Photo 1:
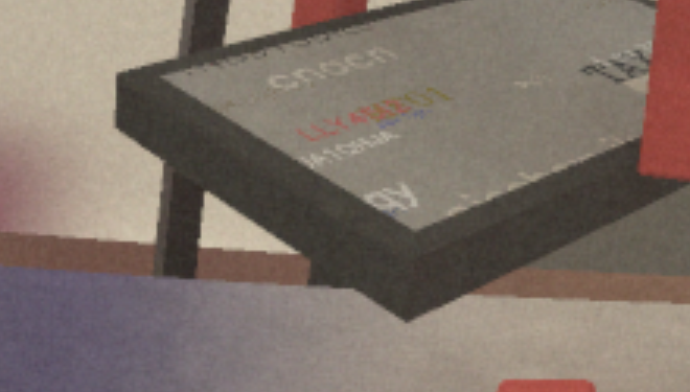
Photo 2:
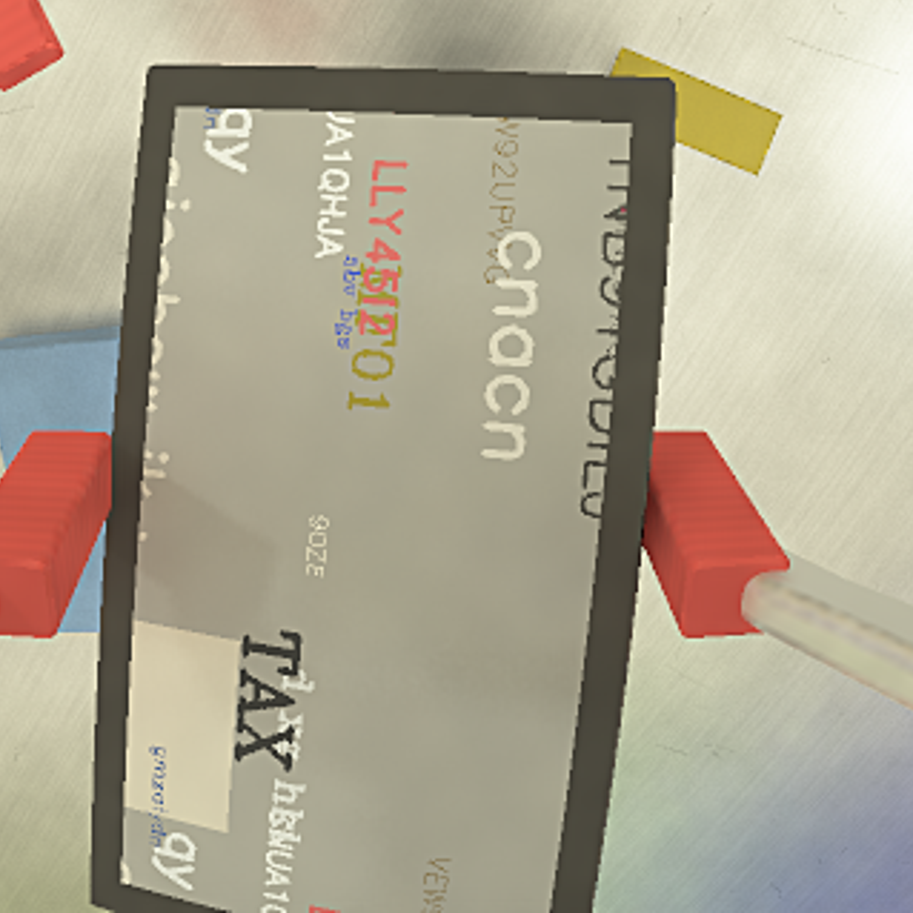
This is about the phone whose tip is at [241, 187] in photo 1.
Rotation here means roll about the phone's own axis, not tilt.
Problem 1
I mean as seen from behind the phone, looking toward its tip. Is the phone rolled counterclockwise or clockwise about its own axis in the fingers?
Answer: Counterclockwise

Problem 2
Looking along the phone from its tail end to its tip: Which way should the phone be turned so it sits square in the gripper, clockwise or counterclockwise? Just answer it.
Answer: Clockwise

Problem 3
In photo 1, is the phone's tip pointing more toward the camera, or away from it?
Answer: Toward

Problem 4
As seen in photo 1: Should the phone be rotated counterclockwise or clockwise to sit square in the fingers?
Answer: Counterclockwise
